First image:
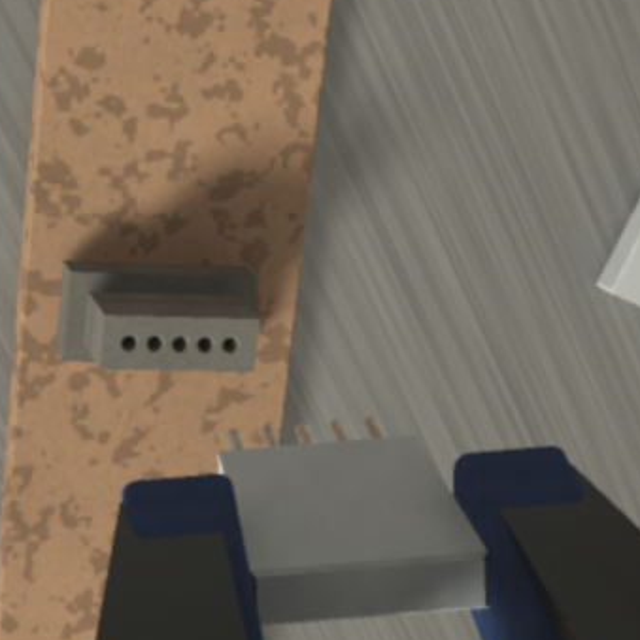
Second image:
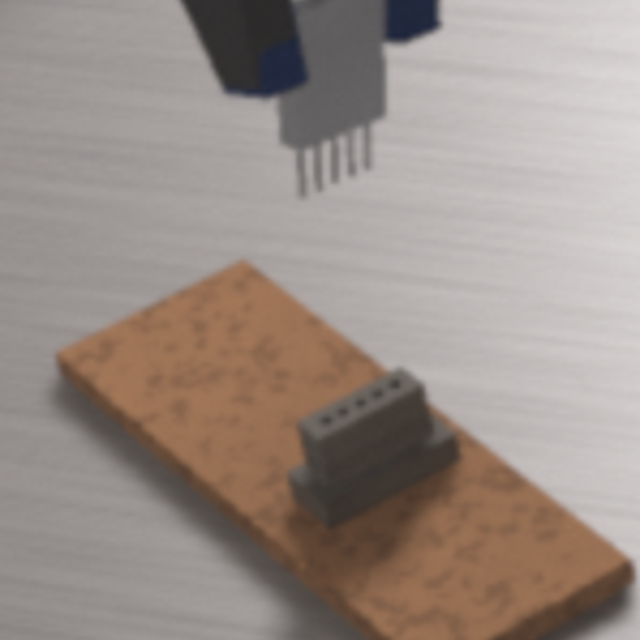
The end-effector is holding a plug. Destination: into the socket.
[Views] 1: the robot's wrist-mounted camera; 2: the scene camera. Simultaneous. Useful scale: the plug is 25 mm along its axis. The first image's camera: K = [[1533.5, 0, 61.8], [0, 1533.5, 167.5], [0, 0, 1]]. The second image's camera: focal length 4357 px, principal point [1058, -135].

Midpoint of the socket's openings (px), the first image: [180, 344]
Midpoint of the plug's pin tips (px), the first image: [301, 428]
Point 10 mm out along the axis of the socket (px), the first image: [207, 379]
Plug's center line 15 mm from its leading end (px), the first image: [338, 514]
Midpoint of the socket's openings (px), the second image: [360, 402]
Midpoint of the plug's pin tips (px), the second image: [335, 182]
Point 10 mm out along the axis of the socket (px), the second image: [346, 338]
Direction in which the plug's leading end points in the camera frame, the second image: [-0.04, 0.92, 0.40]
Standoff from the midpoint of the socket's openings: 35.8 mm
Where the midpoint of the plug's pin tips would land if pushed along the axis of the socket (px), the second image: [387, 418]
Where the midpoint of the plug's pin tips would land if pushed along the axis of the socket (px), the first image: [180, 289]

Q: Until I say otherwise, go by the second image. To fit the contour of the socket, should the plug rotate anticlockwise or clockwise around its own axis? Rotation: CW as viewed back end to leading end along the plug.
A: Clockwise

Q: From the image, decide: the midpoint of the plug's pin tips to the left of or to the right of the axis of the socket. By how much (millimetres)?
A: 2.8 mm right

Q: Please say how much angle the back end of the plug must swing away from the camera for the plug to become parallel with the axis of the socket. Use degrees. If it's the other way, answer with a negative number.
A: -4

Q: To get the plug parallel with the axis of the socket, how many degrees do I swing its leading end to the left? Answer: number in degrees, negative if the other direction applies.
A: -9

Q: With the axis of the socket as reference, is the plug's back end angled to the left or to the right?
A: Right

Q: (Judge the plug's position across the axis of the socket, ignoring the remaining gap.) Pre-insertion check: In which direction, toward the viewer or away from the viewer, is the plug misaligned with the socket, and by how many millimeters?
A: Toward the viewer, 4.8 mm
